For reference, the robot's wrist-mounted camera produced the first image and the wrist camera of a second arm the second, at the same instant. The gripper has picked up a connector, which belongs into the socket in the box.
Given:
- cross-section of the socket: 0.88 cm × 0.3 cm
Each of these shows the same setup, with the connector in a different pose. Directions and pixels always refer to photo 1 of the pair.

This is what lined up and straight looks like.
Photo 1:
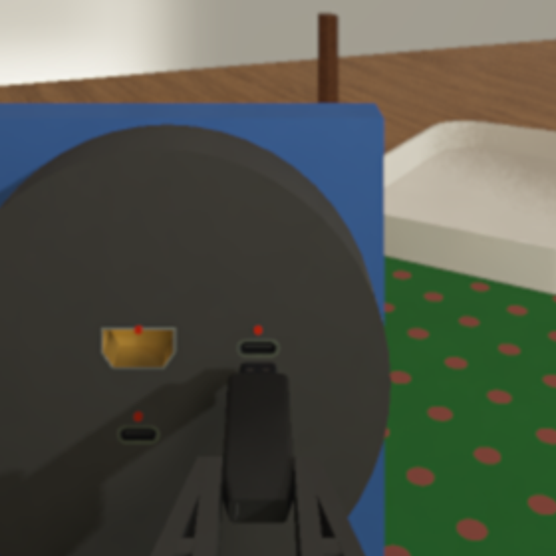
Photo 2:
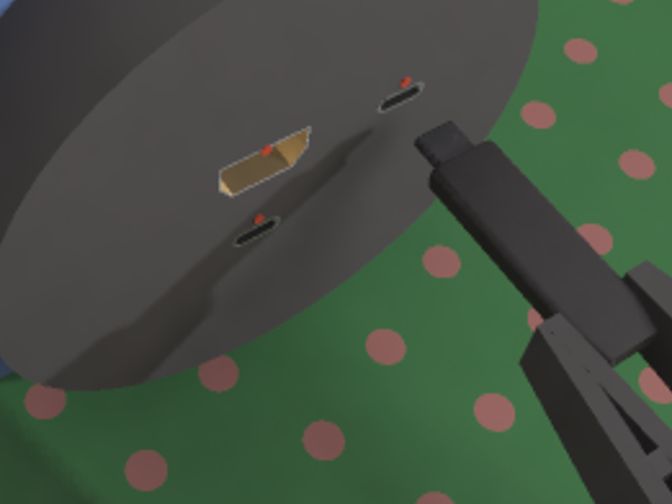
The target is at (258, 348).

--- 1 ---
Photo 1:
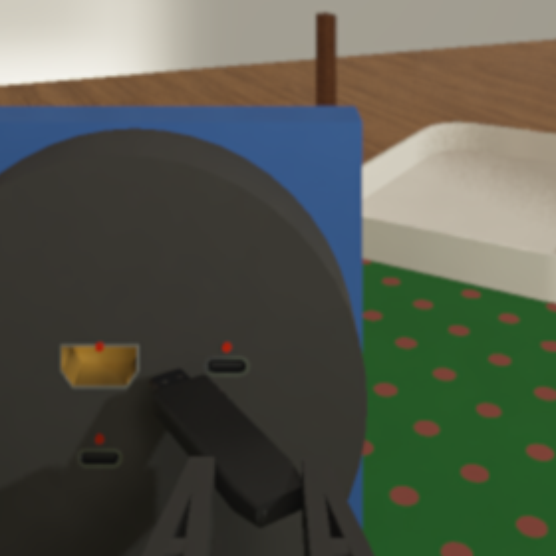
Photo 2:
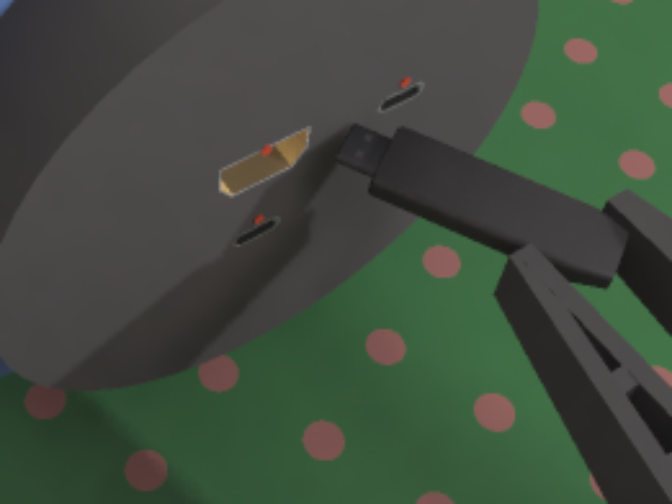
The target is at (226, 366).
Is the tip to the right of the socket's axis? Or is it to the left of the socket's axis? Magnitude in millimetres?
Left, 13 mm
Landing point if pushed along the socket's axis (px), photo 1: (166, 372)

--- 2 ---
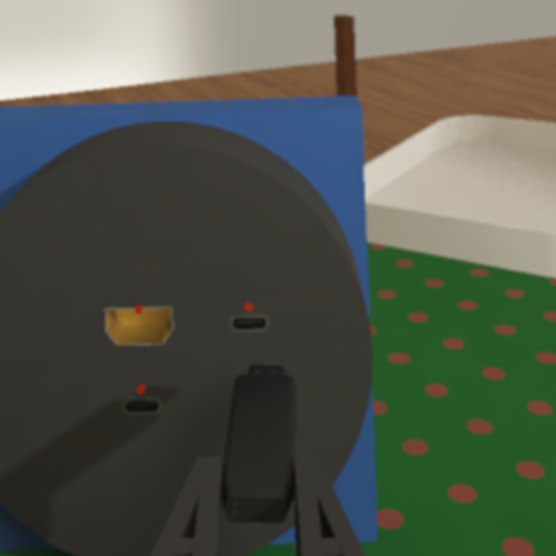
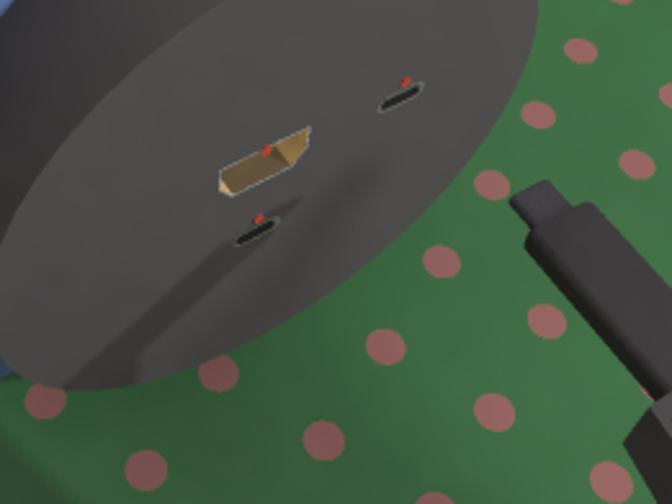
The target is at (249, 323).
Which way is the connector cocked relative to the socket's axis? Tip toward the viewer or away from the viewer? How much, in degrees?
0 degrees
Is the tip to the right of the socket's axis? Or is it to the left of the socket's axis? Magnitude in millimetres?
Right, 5 mm
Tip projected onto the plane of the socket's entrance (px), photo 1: (267, 315)

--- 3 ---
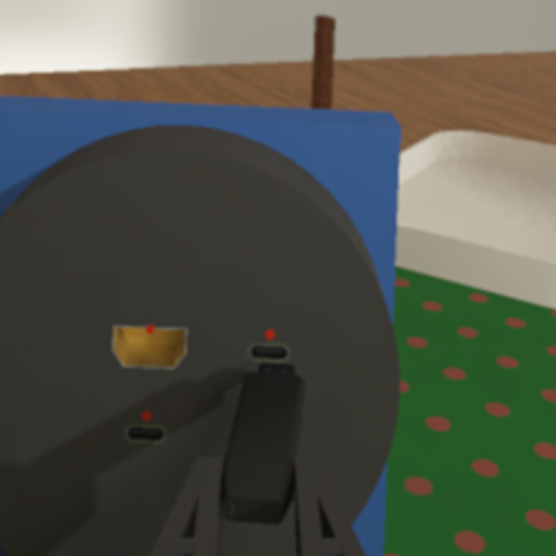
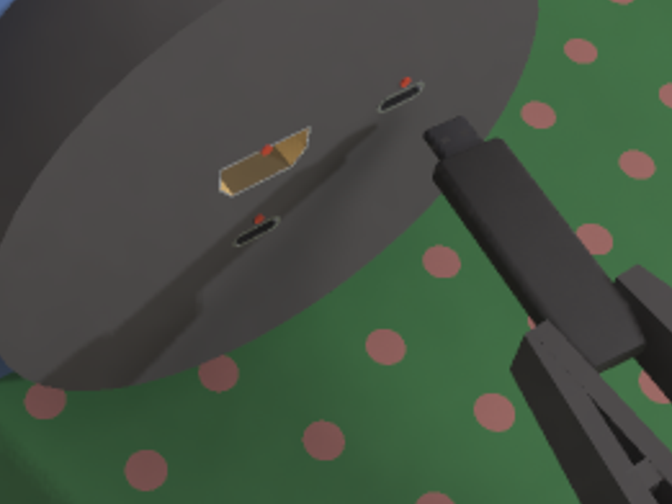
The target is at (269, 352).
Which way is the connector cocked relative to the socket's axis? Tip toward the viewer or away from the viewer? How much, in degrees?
0 degrees
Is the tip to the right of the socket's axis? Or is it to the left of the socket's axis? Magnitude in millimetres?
Right, 2 mm
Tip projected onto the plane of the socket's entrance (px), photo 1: (276, 347)
